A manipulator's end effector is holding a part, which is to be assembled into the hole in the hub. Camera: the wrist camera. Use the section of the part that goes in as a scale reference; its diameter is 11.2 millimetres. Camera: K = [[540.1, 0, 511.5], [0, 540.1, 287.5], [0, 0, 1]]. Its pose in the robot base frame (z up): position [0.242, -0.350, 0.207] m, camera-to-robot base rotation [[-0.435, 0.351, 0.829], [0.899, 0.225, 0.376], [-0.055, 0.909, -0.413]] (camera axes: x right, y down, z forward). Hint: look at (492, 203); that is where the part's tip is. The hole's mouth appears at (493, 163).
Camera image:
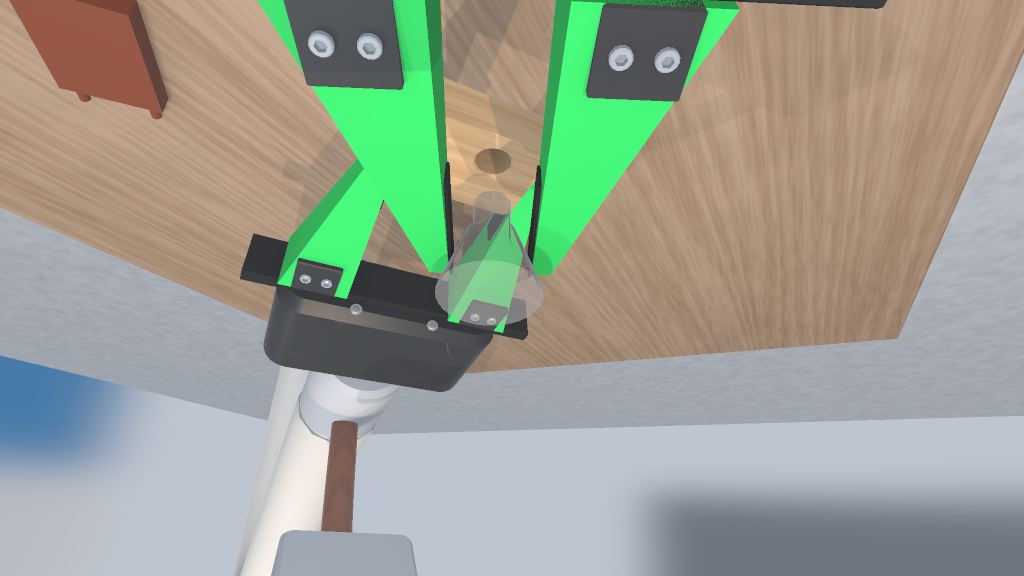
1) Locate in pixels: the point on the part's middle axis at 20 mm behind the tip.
(490, 252)

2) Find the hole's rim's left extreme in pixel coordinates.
(475, 162)

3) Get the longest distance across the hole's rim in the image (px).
36

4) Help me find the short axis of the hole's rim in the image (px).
25

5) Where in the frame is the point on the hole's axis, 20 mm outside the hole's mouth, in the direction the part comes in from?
(491, 211)

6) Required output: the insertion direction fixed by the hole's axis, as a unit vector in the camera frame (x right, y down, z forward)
[0.00, -0.86, 0.51]

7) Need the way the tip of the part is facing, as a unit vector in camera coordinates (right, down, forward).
[0.00, -0.79, 0.61]

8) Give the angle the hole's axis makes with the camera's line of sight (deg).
46

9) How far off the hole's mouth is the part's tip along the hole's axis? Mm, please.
17.0 mm

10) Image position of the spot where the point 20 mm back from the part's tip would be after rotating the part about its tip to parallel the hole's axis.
(490, 257)

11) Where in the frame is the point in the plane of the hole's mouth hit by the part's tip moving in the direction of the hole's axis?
(493, 163)

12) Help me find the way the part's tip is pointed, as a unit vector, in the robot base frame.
[0.23, 0.05, -0.97]

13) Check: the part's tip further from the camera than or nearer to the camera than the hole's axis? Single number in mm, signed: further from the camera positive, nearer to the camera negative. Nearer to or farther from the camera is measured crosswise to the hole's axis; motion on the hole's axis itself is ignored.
0.0

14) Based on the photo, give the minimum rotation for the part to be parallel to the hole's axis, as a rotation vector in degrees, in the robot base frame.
[-3, 6, 0]

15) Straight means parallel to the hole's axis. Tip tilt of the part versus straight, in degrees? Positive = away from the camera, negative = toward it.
+7°
